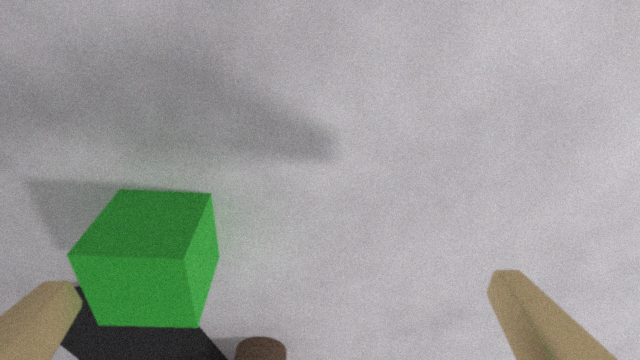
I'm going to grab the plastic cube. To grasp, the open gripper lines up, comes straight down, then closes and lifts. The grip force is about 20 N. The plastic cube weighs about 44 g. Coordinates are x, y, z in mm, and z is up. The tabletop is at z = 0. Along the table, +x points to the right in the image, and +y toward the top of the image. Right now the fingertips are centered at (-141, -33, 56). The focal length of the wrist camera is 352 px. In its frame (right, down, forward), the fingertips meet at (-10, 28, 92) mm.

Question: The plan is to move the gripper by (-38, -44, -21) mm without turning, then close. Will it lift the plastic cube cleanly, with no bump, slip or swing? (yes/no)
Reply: no

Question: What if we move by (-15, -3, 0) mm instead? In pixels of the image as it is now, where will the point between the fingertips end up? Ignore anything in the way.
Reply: (227, 294)

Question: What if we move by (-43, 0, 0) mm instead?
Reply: (117, 287)

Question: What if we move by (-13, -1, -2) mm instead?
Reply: (236, 283)

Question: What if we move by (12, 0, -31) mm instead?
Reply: (325, 212)

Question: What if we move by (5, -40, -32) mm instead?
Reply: (307, 289)

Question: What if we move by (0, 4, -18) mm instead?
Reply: (287, 229)
